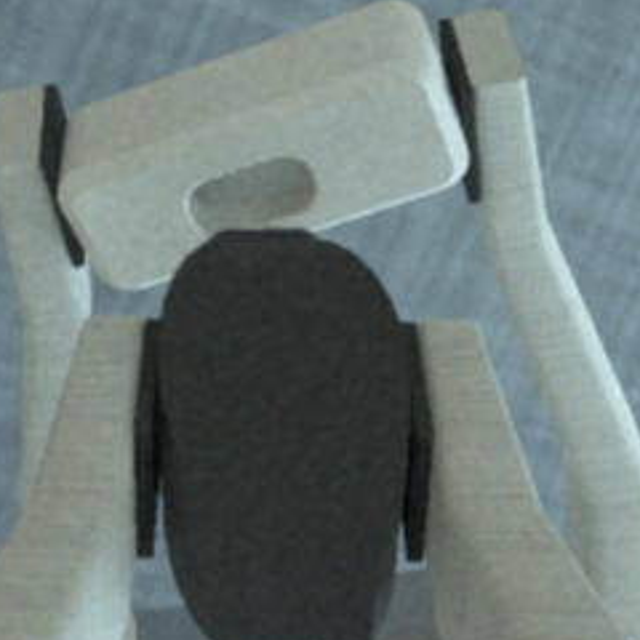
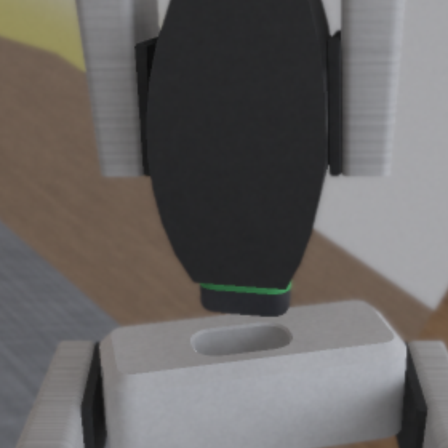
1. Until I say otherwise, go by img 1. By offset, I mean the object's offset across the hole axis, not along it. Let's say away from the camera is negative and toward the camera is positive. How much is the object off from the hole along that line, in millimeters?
-2.4 mm

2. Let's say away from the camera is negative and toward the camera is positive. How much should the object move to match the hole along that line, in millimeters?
+2.4 mm

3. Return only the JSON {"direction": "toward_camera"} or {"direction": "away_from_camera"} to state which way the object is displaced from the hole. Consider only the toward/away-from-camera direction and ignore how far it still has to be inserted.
{"direction": "away_from_camera"}

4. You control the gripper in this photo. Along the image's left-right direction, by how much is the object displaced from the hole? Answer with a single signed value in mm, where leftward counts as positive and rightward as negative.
-0.9 mm

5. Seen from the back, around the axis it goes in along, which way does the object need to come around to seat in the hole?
Counterclockwise

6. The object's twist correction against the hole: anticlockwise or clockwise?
The twist correction is anticlockwise.
